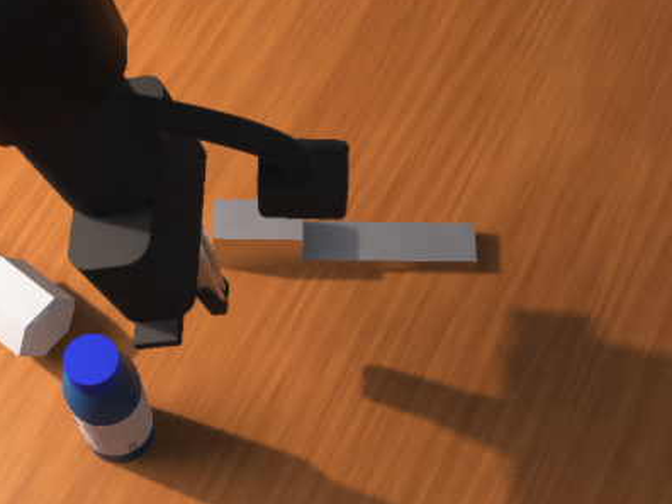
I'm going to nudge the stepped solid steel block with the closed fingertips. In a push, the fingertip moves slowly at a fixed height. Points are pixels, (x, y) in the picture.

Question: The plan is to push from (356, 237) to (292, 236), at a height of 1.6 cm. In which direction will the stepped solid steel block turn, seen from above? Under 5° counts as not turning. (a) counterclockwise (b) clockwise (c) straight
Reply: c
